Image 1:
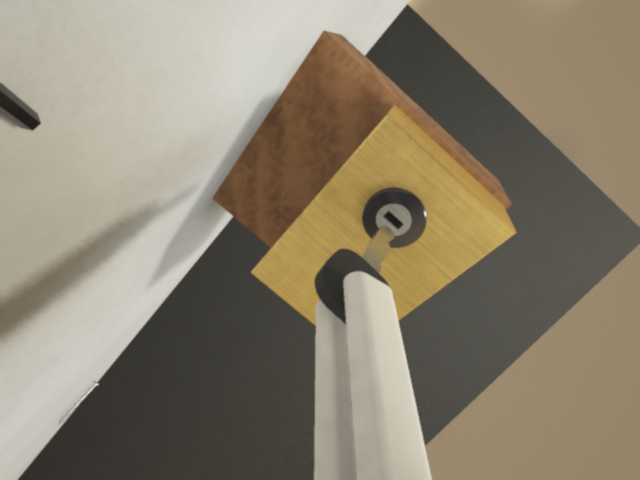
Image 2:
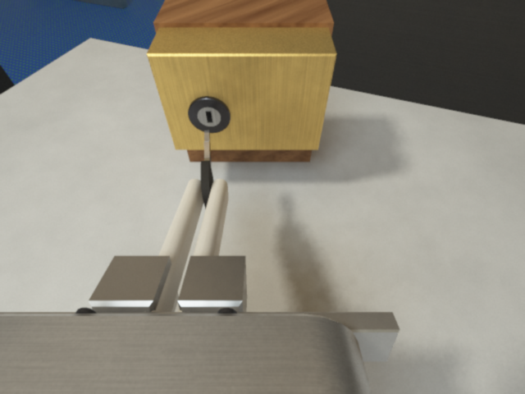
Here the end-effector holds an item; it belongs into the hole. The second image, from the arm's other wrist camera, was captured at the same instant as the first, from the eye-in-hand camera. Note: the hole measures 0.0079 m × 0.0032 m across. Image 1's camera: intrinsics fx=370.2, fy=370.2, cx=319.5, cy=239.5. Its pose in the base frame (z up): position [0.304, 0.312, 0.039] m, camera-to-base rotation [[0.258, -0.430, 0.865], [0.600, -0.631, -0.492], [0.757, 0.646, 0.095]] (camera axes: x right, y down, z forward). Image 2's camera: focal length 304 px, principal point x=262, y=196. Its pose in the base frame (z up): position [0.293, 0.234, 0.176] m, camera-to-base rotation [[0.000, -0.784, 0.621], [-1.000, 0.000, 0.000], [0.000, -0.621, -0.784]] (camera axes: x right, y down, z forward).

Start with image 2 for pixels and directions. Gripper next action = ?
Swing the item's rear end 8° left and 3° toward the camera, pivoting on its leading end. Move the item 0.8 mm toward the camera. Then guide it straight in.
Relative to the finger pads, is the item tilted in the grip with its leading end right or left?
left
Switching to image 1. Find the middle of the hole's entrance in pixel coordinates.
x=393, y=220
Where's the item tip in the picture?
x=388, y=231
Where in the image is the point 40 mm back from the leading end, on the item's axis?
x=352, y=296
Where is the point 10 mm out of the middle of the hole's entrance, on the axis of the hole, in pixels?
x=391, y=230
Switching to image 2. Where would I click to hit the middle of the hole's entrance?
x=209, y=117
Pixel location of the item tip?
x=207, y=131
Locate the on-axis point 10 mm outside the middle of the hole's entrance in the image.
x=207, y=128
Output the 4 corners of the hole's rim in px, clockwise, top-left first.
x=205, y=111, x=211, y=111, x=212, y=122, x=207, y=122
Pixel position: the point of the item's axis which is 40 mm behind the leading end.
x=208, y=191
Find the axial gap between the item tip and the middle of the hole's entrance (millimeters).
11.9 mm
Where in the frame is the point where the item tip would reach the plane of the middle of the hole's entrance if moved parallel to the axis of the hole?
x=209, y=118
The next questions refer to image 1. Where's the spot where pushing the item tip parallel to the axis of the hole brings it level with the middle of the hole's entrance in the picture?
x=391, y=218
